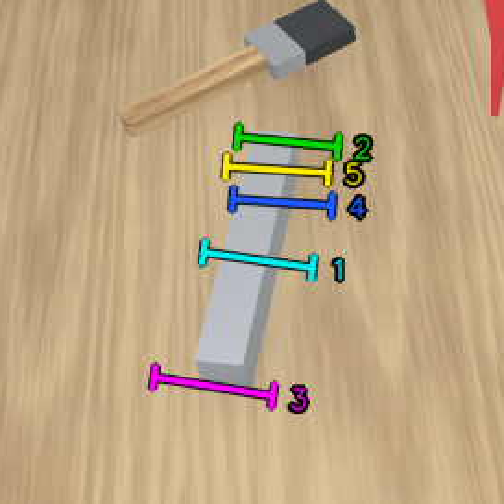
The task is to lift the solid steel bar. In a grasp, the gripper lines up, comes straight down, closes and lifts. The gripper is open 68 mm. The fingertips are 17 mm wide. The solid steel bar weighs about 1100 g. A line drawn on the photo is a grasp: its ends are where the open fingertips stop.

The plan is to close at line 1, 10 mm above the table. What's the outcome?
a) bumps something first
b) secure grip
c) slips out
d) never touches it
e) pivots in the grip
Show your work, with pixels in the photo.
Open fingertips: (203, 252) and (312, 267)
Way in: clear.
The fingers overlap it by 22 mm from their tips.
Width at the pads: 27 mm
Once gripped, the pads press on it head-on.
Weight: about 1100 g
Center of mass: (252, 253), 1 mm horizontally from the middle of where it's gripped
The pads can hold that.
Answer: b
